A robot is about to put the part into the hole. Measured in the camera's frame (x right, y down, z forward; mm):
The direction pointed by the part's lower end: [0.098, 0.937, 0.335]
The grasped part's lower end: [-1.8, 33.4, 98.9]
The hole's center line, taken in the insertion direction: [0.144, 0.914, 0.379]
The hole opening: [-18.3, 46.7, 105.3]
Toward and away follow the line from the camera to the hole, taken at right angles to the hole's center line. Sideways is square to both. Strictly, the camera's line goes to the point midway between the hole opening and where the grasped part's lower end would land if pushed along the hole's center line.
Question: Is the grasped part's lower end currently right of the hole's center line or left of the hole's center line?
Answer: Right
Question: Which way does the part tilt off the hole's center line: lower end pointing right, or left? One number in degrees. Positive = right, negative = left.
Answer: -3
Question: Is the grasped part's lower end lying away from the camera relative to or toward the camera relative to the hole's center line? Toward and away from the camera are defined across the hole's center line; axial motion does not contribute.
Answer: Toward
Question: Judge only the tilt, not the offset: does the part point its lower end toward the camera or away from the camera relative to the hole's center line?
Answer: Toward
